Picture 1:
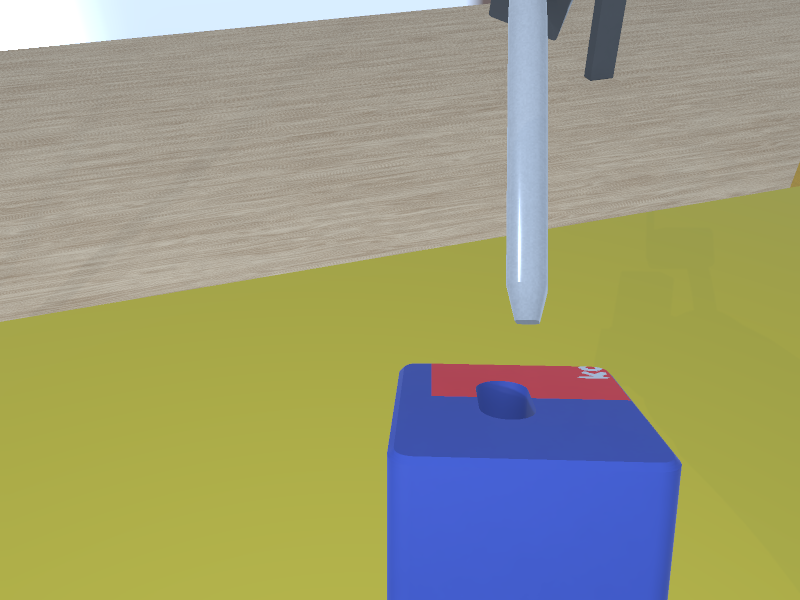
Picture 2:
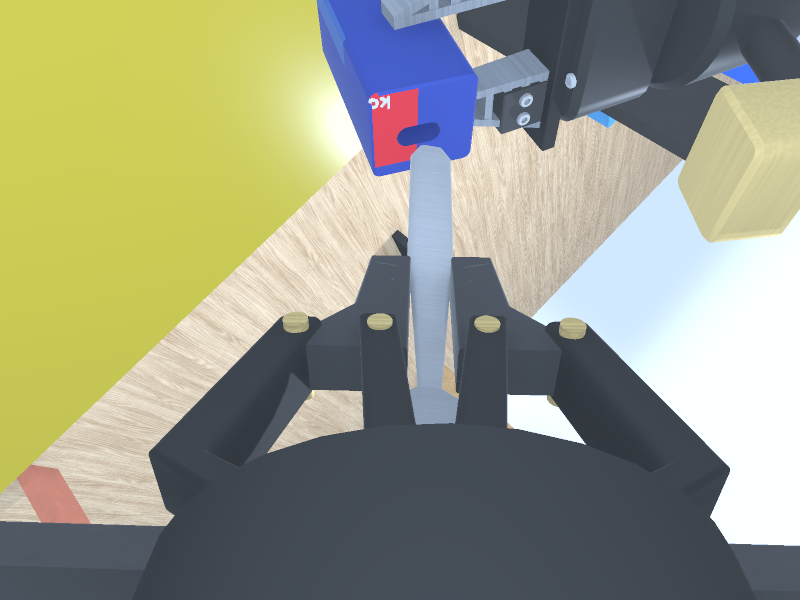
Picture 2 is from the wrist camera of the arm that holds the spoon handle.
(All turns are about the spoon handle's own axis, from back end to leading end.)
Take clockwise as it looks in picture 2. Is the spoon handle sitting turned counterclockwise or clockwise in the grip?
clockwise

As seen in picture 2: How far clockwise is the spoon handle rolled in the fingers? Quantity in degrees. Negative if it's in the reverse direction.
11

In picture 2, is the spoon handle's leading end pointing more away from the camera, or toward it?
away
